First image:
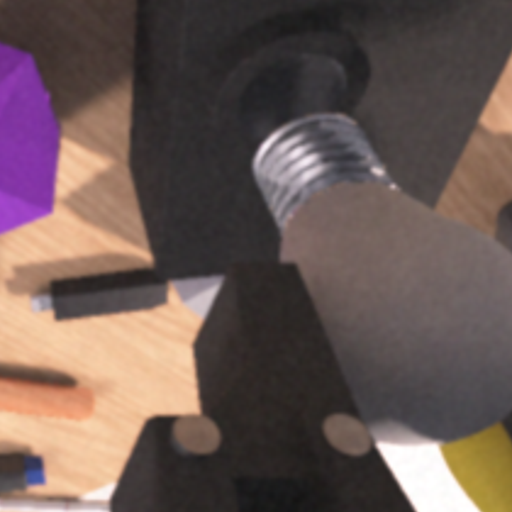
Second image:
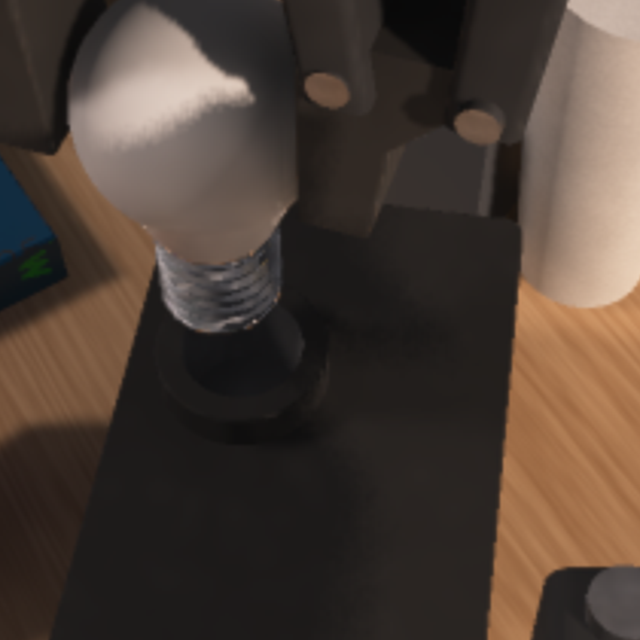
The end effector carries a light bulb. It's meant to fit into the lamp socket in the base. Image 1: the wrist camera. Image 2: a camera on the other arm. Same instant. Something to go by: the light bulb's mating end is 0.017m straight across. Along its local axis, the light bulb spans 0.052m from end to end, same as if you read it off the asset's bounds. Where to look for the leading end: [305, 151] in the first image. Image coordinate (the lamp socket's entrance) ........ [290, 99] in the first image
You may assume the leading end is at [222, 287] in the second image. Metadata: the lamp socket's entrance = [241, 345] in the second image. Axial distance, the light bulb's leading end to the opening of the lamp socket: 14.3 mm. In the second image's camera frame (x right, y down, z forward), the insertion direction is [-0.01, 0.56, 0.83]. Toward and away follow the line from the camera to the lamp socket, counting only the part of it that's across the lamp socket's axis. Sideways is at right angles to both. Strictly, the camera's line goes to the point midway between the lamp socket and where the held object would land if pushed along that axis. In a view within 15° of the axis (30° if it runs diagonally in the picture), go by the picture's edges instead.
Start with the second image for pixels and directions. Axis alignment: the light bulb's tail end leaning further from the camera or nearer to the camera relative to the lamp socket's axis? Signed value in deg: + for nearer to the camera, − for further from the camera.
0
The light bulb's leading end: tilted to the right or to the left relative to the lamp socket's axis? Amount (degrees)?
0 degrees
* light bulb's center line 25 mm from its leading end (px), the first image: [363, 264]
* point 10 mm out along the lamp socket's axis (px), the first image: [309, 134]
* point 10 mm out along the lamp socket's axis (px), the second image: [237, 307]
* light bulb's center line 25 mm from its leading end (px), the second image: [208, 170]
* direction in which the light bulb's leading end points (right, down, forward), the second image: [-0.01, 0.56, 0.83]
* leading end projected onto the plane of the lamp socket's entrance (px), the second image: [229, 343]
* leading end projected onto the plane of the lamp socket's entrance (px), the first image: [279, 99]
